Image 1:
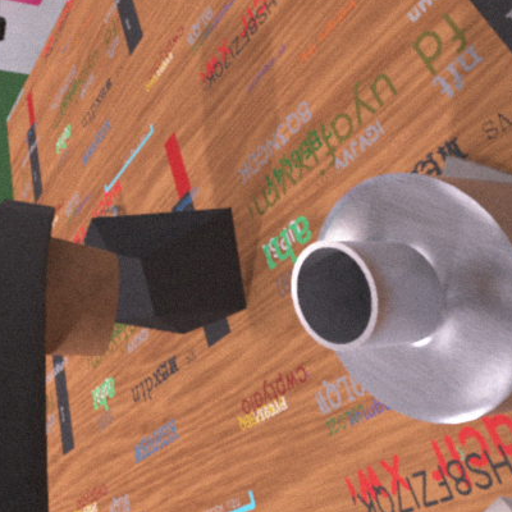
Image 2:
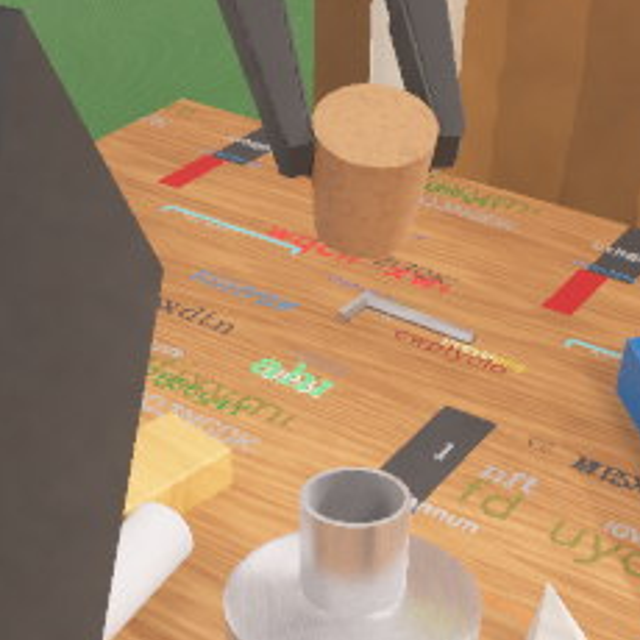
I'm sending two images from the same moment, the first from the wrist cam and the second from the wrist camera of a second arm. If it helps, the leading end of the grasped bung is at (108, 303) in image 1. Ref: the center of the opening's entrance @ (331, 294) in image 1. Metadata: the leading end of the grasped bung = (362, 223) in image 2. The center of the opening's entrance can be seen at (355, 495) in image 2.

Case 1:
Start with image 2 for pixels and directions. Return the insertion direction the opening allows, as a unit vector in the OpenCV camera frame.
[0.00, 0.83, 0.56]
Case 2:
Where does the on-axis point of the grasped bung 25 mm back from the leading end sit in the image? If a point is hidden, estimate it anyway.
(375, 124)
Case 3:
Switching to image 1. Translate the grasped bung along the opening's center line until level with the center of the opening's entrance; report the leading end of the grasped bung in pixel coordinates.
(331, 292)
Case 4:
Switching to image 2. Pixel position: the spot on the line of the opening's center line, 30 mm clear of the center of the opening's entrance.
(358, 383)
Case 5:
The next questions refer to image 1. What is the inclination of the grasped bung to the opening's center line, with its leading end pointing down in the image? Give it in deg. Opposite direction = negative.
10
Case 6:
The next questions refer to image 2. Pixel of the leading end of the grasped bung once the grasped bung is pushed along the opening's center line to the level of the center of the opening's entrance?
(354, 496)
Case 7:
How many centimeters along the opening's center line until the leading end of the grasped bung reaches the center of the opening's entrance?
6.7 cm
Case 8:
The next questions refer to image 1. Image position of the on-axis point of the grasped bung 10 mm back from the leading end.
(59, 296)
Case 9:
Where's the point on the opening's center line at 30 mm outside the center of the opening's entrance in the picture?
(243, 298)
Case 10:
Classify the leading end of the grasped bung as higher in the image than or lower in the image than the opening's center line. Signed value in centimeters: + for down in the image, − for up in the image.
0.0
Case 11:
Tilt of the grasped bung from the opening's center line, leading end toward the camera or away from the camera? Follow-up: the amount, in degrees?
toward, 21°
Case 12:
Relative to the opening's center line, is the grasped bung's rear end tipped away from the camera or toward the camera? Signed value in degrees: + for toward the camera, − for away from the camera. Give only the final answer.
-21
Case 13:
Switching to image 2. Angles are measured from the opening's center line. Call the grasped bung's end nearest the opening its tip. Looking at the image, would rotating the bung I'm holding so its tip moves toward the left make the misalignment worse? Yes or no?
Yes
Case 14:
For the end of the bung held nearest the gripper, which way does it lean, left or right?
right
